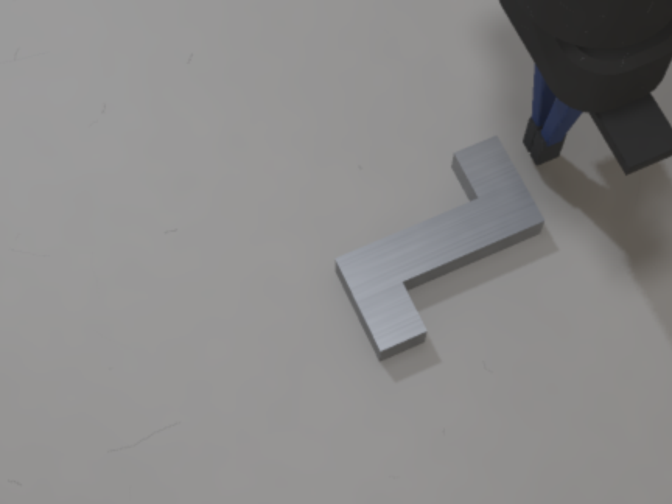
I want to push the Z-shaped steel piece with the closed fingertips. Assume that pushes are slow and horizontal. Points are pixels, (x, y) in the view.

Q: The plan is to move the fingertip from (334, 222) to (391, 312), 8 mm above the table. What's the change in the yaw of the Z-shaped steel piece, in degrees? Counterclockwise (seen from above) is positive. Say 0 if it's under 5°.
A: 33
